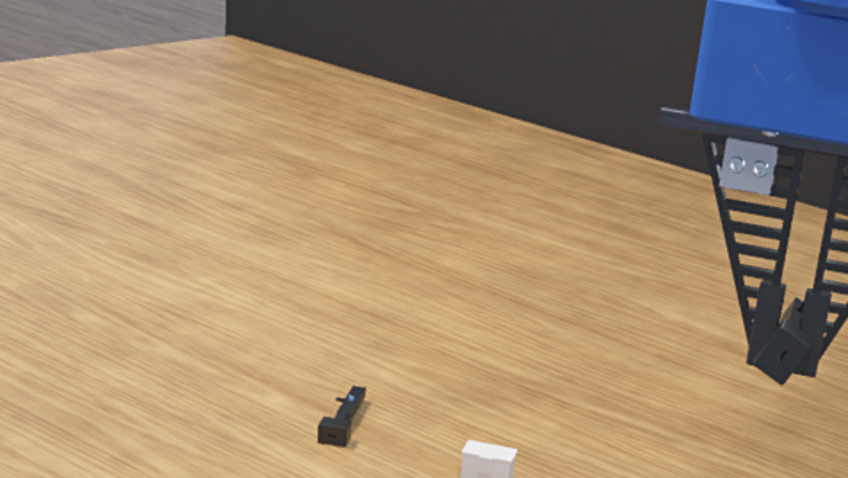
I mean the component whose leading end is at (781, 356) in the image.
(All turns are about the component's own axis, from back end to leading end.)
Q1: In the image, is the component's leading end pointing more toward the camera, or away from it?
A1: toward

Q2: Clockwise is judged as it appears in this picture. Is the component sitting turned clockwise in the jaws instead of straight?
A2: yes
